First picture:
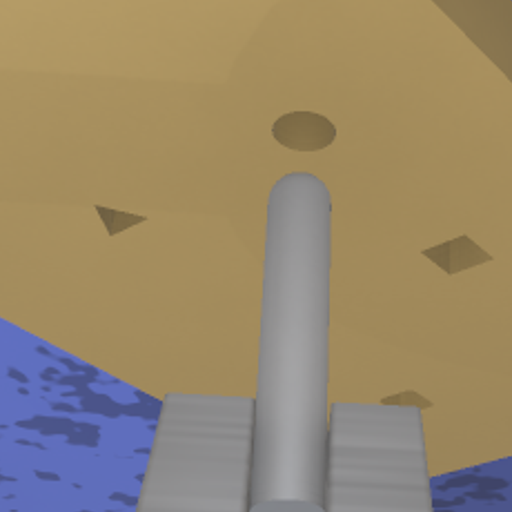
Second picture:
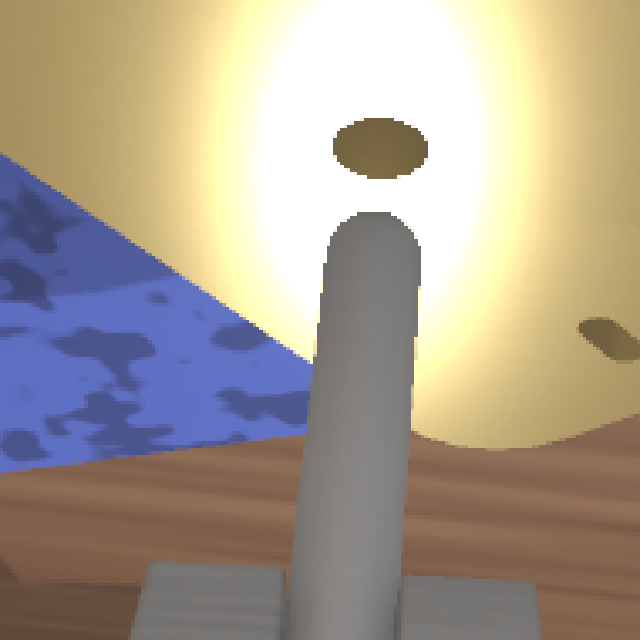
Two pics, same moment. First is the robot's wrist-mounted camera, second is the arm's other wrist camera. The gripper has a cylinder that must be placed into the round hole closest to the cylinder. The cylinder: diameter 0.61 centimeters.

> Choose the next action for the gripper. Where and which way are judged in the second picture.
It's lined up and straight, so guide it straight in.
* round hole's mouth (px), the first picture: (304, 131)
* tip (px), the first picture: (300, 178)
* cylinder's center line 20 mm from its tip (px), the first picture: (293, 360)
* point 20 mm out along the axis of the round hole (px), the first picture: (292, 302)
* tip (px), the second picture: (376, 220)
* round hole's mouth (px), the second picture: (380, 149)
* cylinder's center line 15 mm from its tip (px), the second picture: (358, 422)
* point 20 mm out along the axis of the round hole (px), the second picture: (365, 409)
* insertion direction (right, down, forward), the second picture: [0.03, -0.80, 0.60]
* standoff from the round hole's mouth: 6 mm
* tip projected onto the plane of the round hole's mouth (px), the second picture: (381, 149)
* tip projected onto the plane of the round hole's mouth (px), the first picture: (303, 131)
